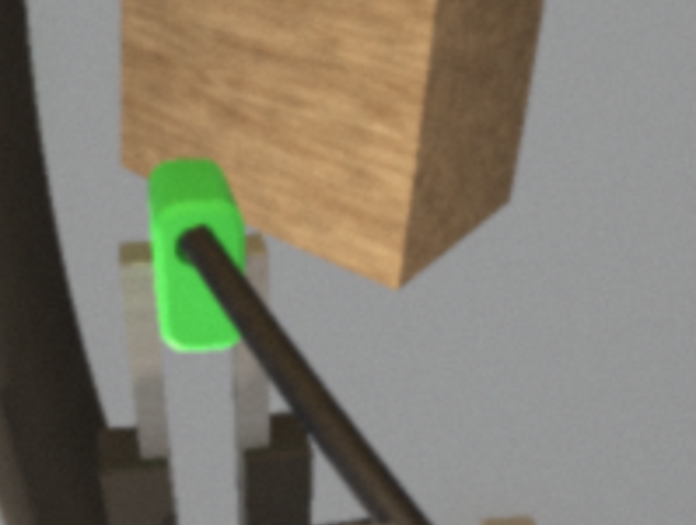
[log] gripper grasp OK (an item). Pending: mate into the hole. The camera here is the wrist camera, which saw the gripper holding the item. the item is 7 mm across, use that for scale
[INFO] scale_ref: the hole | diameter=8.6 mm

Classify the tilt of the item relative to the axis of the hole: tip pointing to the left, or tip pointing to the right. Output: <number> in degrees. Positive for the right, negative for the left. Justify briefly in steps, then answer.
Tip at (196, 238)
50 mm back along its center line: (339, 440)
If it were straight, that would be at (230, 370)
The difference has a component of 92.6 px to the right
At about 6.77 px/mm, that's 92.6 / 6.77 = 13.7 mm
Its back end leans asin(13.7 / 50) = 16° that way, so its tip points to the left
Answer: -16
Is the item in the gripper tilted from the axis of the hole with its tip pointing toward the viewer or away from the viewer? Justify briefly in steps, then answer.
Tip at (196, 238)
50 mm back along its center line: (339, 440)
If it were straight, that would be at (230, 370)
The difference has a component of 123.4 px away from the viewer
At about 5.51 px/mm, that's 123.4 / 5.51 = 22.4 mm
Its back end leans asin(22.4 / 50) = 27° that way, so its tip points toward the viewer
Answer: Toward
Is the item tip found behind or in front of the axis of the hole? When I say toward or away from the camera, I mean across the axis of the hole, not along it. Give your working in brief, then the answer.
Tip at (196, 238), hole at (196, 247)
Gap along the axis ≈ 2.2 mm
Pushed straight in, it lands at (195, 234)
Its miss has a component of 13.0 px toward the viewer
Scale that way ≈ 4.78 px/mm
Offset = 13.0 / 4.78 = 2.7 mm
Answer: In front
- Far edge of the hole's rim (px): (200, 266)
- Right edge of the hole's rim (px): (217, 242)
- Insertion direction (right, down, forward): [-0.25, -0.25, 0.94]
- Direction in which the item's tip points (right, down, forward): [-0.54, -0.57, 0.61]
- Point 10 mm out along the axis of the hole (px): (201, 267)
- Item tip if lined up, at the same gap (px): (197, 251)
